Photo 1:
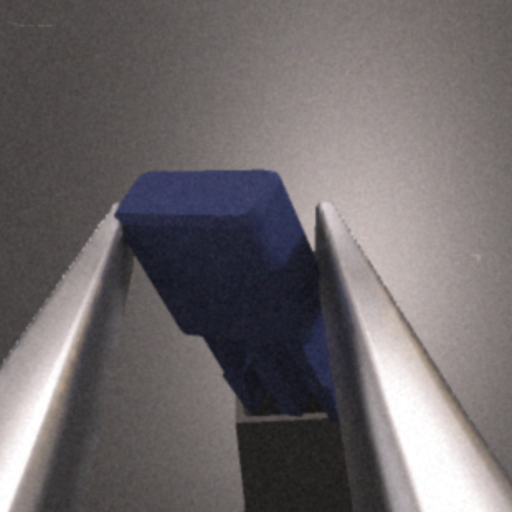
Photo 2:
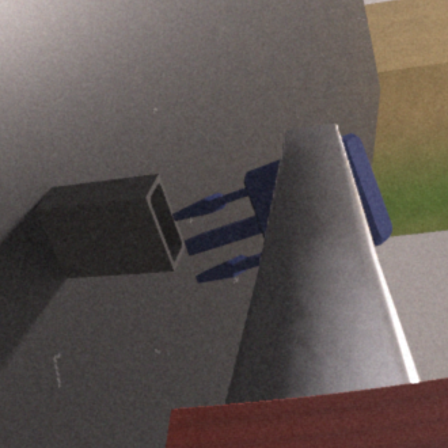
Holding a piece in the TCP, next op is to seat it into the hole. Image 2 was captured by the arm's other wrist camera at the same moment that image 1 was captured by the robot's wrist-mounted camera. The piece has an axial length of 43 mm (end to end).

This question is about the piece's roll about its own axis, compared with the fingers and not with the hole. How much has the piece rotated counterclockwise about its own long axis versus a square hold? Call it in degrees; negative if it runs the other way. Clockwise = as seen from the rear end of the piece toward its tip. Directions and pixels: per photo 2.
-24.7
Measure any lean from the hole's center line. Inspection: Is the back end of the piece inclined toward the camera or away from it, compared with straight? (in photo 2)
The back end is inclined 13.9° toward the camera.
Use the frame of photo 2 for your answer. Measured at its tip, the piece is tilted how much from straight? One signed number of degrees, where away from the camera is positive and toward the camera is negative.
+13.9°
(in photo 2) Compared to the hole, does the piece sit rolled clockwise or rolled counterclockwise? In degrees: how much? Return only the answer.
24.8 degrees clockwise
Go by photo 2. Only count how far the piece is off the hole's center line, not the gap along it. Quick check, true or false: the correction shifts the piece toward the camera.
False
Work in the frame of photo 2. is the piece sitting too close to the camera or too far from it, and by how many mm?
too close to the camera, 7.6 mm
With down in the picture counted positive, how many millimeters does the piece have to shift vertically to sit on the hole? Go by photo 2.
-5.5 mm
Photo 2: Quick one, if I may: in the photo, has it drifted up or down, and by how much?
Down, 5.5 mm
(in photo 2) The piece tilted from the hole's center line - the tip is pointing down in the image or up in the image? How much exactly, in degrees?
10.5 degrees down
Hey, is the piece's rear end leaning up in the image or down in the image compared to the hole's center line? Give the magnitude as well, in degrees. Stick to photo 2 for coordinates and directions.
10.5 degrees up
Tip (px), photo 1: (300, 399)
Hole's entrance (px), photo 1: (298, 397)
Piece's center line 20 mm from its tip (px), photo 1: (255, 314)
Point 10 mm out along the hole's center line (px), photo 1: (296, 354)
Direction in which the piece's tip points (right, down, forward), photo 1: [0.36, 0.82, 0.45]
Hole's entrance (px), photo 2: (166, 222)
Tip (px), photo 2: (193, 245)
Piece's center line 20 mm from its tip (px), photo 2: (270, 220)
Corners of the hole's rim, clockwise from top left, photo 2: (159, 180), (182, 244), (174, 264), (149, 199)
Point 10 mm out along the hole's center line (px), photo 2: (207, 218)
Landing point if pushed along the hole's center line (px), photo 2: (155, 248)
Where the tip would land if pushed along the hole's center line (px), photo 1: (302, 439)
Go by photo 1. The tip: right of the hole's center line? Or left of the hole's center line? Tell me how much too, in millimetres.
0.4 mm right
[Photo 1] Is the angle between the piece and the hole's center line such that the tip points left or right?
Right
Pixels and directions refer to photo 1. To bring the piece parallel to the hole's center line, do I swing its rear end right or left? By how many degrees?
16.4 degrees right
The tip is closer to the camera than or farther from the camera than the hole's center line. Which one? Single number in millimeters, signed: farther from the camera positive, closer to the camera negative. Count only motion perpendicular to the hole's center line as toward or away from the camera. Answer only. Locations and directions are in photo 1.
-9.4
